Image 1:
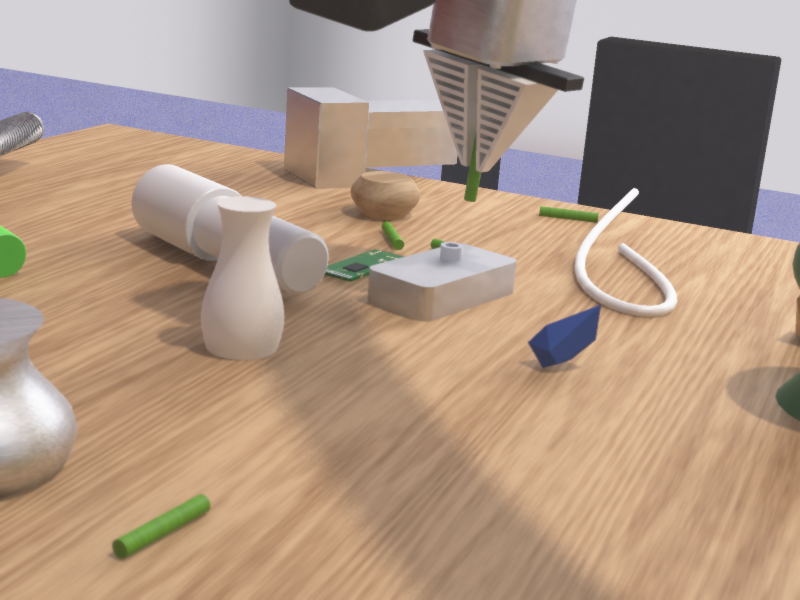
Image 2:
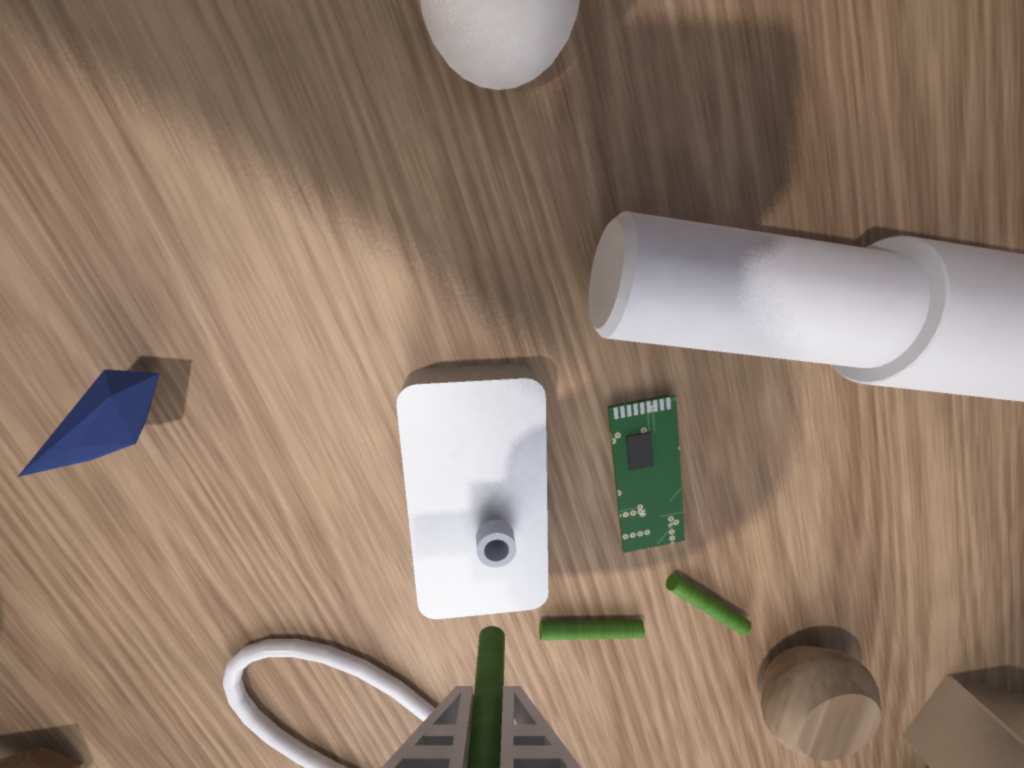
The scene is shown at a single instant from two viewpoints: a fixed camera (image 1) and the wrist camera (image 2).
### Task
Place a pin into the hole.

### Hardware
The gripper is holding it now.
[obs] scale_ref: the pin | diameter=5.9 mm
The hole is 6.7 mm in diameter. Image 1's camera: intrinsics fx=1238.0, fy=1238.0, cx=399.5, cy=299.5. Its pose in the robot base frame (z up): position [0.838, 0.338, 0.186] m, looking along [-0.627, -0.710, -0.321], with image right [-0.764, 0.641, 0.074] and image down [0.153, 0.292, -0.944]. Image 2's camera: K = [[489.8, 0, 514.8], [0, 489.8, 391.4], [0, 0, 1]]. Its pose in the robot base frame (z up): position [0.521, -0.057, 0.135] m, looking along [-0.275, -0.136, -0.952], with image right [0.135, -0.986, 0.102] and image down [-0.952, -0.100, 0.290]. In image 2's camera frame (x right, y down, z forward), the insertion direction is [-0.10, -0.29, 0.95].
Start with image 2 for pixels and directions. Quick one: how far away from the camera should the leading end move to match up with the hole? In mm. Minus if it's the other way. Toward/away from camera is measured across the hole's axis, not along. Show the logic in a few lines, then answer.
Image 2: leading end at (492, 636), hole at (496, 550)
Image 1: leading end at (469, 199), hole at (451, 245)
Let g be the gap along the axis, d the offset away from image 2's camera, and s the offset to the right in image 2
s ≈ -3.0 mm
In image 2 it looks 18.3 mm out along the axis: 0.57 g + 0.82 d + 0.02 s = 18.3
In image 1 it looks 22.2 mm out along the axis: 0.96 g + 0.23 d + 0.16 s = 22.2
Solving: g = 21.9 mm, d = 7.2 mm
Answer: -7.2
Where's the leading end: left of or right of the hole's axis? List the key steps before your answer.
Leading end at (492, 636), hole at (496, 550)
Gap along the axis ≈ 21.9 mm
Pushed straight in, it lands at (487, 574)
Its miss has a component of 11.2 px left
Scale that way ≈ 3.74 px/mm
Offset = 11.2 / 3.74 = 3.0 mm
Answer: Left
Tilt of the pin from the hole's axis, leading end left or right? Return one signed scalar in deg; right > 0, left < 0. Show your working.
Leading end at (492, 636)
20 mm back along its center line: (487, 718)
If it were straight, that would be at (498, 717)
The difference has a component of 10.9 px left
At about 5.34 px/mm, that's 10.9 / 5.34 = 2.0 mm
Its rear end leans asin(2.0 / 20) = 6° that way, so its leading end points right
Answer: 6
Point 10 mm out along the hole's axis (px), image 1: (453, 225)
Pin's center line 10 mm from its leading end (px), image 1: (473, 179)
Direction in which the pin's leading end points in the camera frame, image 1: [-0.15, 0.91, 0.38]
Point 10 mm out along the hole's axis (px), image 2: (499, 574)
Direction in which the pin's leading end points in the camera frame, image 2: [0.00, -0.30, 0.96]
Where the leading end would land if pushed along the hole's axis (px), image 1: (465, 244)
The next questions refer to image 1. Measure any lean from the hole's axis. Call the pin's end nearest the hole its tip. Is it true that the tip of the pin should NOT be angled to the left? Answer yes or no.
yes
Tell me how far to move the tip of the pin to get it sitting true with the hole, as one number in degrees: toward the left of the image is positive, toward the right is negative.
-5°
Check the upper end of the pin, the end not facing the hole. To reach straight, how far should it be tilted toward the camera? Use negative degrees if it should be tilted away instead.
-3°
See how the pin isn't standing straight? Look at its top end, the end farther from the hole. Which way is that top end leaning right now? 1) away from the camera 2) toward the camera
2
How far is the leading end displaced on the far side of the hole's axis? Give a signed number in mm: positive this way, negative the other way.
4.1
